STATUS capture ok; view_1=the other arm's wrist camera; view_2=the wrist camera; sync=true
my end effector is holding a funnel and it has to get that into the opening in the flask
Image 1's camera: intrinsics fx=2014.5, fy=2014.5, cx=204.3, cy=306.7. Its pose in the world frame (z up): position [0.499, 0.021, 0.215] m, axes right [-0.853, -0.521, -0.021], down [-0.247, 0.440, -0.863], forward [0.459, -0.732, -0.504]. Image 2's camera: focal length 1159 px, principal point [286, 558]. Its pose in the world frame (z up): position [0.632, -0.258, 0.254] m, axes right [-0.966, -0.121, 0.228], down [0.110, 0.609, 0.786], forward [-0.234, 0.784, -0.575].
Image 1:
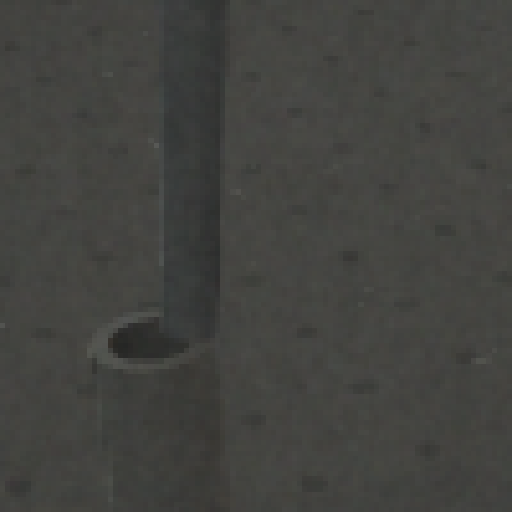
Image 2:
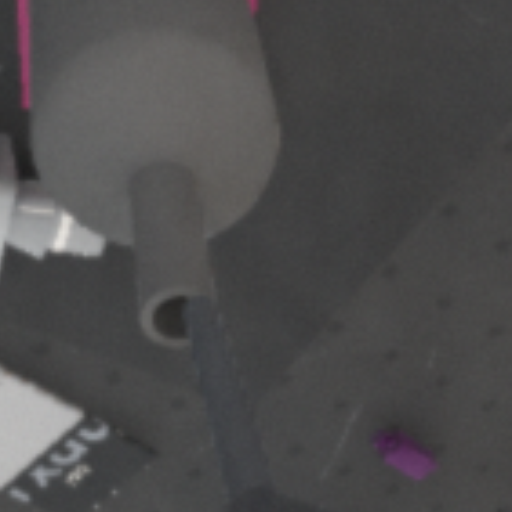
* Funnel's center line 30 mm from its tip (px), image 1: [192, 50]
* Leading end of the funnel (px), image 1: [189, 329]
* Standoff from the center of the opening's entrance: 0.6 mm
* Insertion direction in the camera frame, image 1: [0.10, 0.88, 0.46]
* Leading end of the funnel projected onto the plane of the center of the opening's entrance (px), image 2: [200, 307]
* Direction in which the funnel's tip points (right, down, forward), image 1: [-0.01, 0.92, 0.39]
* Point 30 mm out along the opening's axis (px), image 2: [197, 449]

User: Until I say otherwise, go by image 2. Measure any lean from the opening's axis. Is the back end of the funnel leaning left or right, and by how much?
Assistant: Right, 4°

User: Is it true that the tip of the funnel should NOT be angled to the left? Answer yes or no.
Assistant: yes
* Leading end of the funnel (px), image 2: [200, 310]
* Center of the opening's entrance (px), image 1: [152, 339]
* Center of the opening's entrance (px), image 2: [179, 318]
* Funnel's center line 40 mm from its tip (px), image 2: [243, 465]

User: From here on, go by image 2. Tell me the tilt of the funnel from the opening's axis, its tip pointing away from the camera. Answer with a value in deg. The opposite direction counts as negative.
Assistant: 7
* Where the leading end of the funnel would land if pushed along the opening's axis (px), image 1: [189, 335]

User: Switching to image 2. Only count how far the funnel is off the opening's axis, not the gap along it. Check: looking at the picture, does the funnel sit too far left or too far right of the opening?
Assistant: Too far right

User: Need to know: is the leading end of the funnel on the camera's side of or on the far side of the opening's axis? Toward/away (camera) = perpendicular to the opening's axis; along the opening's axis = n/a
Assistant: Camera's side
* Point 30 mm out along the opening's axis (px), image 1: [118, 70]

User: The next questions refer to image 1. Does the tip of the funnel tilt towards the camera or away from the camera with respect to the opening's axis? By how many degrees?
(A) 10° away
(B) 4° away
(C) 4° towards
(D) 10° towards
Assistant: C

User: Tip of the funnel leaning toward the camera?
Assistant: Yes
